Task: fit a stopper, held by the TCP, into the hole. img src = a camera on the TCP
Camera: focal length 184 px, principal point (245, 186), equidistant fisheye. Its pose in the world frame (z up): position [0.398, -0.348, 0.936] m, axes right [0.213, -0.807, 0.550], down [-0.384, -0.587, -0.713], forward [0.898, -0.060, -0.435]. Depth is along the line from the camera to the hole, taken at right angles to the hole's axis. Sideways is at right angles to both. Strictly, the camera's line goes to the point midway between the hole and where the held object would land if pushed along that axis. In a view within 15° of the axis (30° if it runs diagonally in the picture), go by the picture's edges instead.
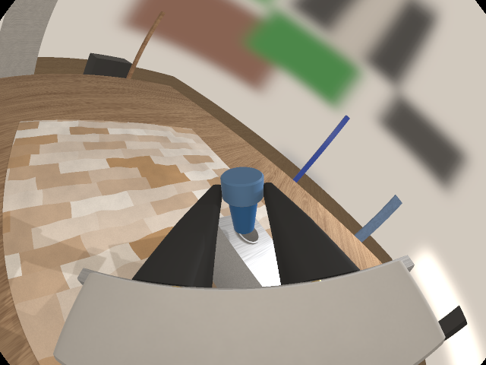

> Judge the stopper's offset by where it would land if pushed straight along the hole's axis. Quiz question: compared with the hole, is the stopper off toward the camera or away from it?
Toward it
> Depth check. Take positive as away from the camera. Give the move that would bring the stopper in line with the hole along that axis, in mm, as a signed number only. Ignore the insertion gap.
+13.0
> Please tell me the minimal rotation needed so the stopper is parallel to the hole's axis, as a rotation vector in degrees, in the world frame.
[34, 6, 0]
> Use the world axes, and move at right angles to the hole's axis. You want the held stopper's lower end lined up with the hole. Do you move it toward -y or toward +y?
-y
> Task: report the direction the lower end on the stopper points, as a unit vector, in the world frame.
[0.10, -0.56, -0.82]
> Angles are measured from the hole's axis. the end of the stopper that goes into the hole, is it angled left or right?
right
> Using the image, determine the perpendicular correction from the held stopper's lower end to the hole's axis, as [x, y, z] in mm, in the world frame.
[11.5, -7.8, 0.0]
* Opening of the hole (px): (248, 231)
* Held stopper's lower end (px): (244, 227)
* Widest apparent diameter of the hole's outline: 24 px
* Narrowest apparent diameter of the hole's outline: 14 px
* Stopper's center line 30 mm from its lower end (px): (242, 189)
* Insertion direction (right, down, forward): [-0.55, 0.71, 0.44]
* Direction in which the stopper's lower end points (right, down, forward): [0.03, 0.88, 0.48]
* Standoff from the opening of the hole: 9.6 mm
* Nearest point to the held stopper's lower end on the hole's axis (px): (255, 224)
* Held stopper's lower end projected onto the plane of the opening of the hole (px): (236, 235)
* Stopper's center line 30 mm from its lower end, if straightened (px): (270, 197)
